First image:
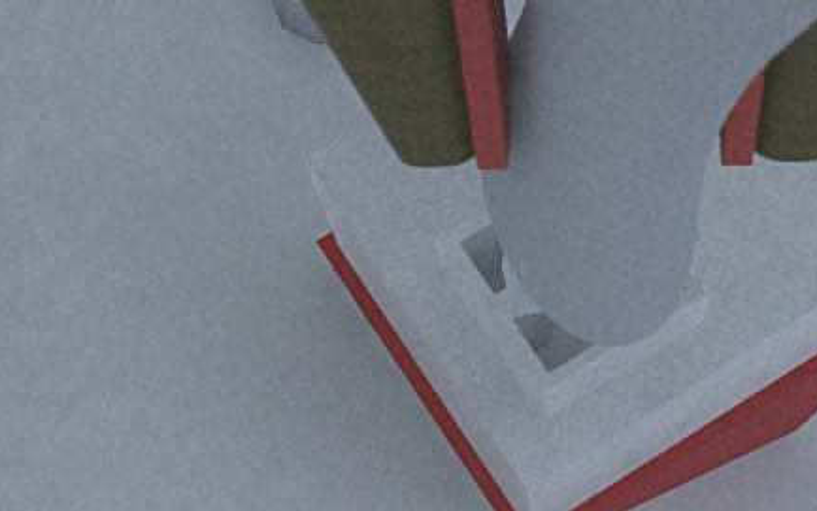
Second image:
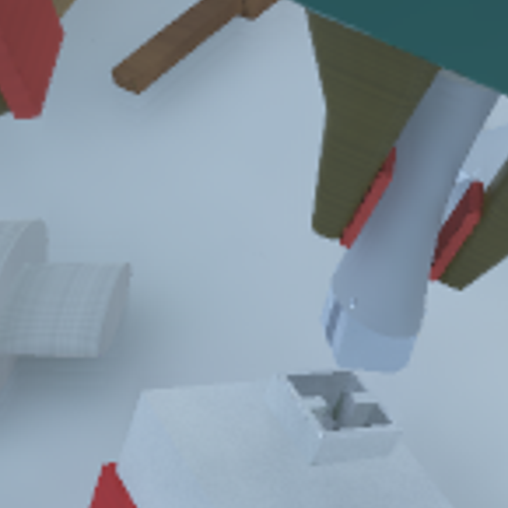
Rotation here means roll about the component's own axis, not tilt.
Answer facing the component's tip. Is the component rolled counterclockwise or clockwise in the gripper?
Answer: clockwise

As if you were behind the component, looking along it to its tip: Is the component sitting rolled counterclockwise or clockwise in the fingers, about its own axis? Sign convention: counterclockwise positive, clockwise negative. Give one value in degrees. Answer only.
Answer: 13

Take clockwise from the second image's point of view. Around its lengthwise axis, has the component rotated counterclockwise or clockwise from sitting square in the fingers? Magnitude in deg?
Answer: counterclockwise, 13 deg

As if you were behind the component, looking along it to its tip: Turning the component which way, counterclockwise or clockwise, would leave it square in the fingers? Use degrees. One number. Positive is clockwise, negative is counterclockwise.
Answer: 13
